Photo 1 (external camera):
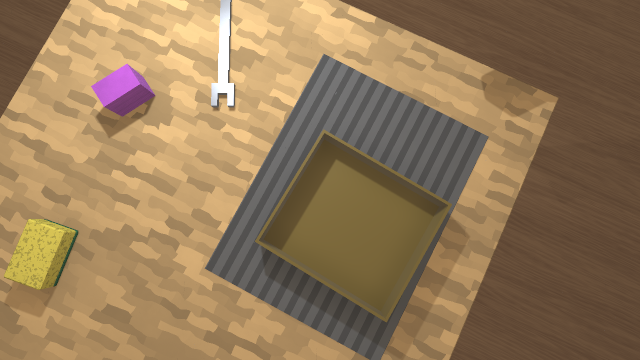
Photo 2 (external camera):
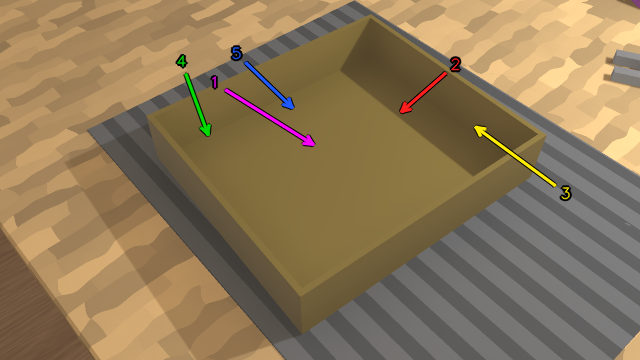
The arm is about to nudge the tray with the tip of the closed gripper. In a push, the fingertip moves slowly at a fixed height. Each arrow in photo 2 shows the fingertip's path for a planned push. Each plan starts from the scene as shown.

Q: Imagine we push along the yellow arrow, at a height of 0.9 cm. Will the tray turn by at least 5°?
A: Yes.

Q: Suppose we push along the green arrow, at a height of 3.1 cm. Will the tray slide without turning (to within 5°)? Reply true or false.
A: false

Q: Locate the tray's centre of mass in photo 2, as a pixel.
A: (342, 155)
